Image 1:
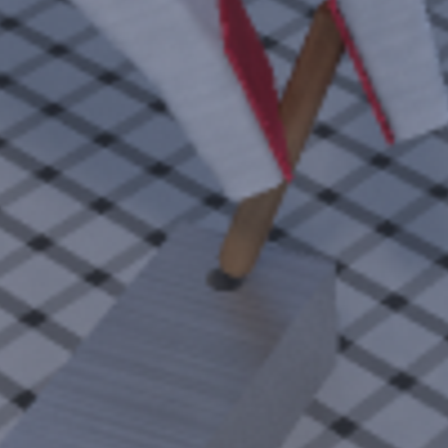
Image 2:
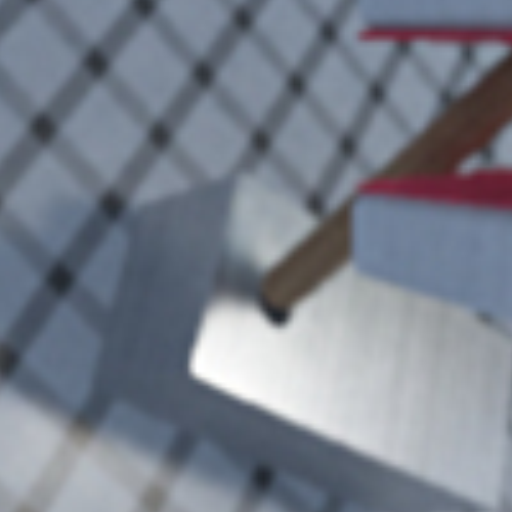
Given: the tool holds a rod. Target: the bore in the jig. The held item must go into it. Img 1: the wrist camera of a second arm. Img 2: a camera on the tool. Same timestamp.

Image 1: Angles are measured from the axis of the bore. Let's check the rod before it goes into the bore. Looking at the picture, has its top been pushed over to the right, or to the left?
Right
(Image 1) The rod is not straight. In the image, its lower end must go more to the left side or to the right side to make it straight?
right
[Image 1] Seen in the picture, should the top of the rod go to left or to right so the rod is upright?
left
